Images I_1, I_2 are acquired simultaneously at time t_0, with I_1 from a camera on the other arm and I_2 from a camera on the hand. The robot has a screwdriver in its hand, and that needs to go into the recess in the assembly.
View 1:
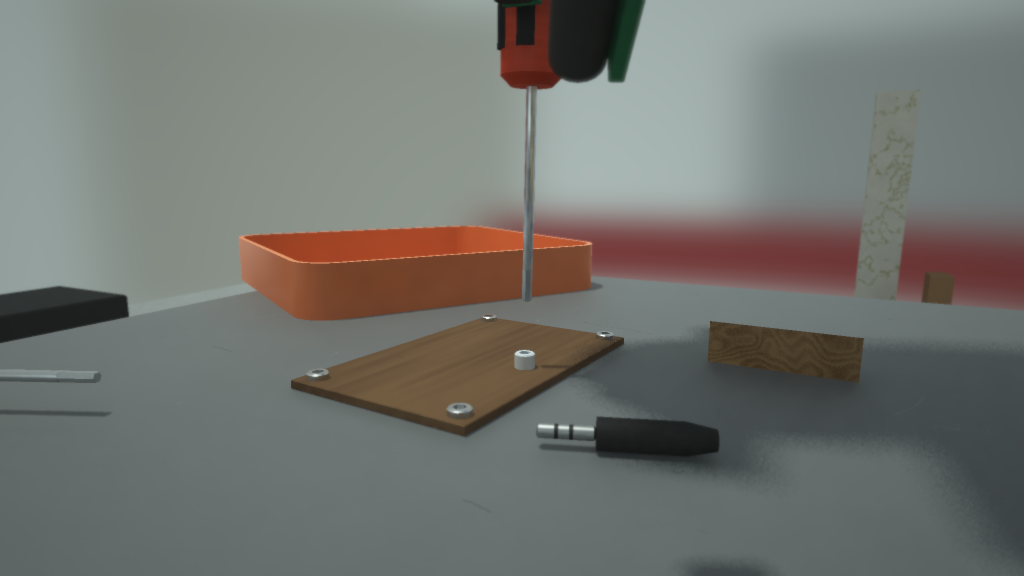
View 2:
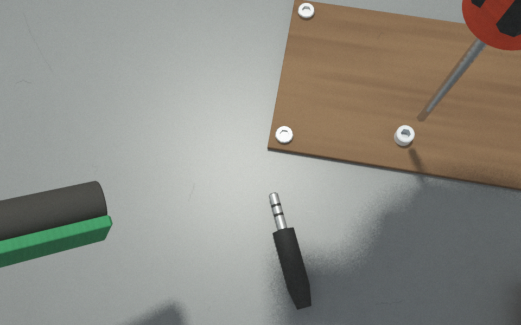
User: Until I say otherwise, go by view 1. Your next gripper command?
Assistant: Twist the screwdriver 9.4° clockwise, as seen from its rear end. Shift the screwdriver 1.0 mm towards the camera. Then slide it straight in.
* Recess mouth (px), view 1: (524, 352)
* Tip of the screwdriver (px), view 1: (526, 300)
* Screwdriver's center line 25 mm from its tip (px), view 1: (528, 221)
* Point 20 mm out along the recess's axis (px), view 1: (525, 290)
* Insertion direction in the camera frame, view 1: [-0.01, 0.98, 0.18]
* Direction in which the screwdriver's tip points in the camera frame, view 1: [-0.02, 0.98, 0.18]
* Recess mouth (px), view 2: (405, 133)
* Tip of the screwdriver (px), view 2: (420, 117)
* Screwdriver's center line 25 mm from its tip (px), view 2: (444, 88)
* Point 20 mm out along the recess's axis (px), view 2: (420, 114)
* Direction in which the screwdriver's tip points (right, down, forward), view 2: [0.02, 0.25, 0.97]
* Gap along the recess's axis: 16.7 mm
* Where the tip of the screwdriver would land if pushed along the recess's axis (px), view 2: (408, 133)
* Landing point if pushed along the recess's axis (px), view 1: (526, 351)
